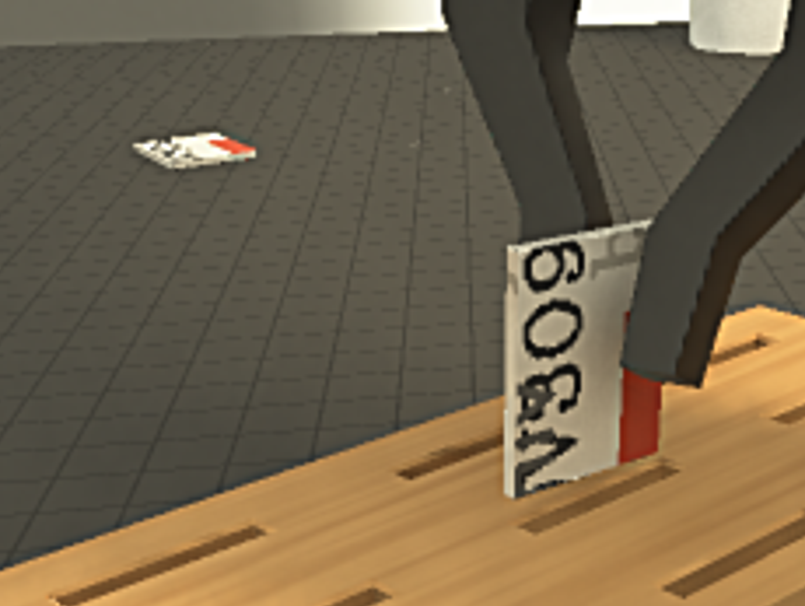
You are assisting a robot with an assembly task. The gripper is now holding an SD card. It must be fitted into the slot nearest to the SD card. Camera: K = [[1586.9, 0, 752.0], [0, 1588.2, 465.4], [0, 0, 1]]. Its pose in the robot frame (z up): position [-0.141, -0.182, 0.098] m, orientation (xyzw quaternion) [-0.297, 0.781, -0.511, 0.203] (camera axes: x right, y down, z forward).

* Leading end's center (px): (583, 473)
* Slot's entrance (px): (602, 493)
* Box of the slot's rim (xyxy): [514, 459, 684, 531]
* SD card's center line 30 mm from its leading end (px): (592, 249)
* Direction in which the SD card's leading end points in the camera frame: [-0.08, 0.90, 0.42]
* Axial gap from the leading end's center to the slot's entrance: 3 mm
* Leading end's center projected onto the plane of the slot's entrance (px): (584, 495)
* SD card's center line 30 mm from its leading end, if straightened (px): (569, 246)

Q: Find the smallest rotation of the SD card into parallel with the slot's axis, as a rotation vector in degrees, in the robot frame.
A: [-2, 5, 0]

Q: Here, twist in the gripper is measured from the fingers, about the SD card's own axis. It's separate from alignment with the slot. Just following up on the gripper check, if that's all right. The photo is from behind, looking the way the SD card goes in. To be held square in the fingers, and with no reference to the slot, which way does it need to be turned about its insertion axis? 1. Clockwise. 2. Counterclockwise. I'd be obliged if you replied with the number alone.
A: 2

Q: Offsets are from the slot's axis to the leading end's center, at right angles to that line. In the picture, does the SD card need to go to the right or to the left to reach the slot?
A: It needs to go to the right.

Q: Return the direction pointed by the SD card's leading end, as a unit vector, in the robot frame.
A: [0.09, 0.04, -1.00]

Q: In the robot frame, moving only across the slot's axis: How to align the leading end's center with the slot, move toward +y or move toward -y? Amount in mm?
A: -y, 2 mm

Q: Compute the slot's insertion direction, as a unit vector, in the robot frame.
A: [0.00, 0.00, -1.00]

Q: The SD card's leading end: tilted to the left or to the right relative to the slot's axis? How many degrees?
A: Left, 5.1°

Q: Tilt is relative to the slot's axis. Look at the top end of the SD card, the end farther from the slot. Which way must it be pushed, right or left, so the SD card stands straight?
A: Left

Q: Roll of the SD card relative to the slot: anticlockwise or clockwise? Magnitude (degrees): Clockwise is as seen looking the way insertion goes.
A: Clockwise, 2.4°

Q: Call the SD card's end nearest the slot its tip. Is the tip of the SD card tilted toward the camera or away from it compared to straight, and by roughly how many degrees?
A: Away from the camera, 2.1°

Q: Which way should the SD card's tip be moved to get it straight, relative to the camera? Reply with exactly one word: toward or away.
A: toward
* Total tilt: 5.5°
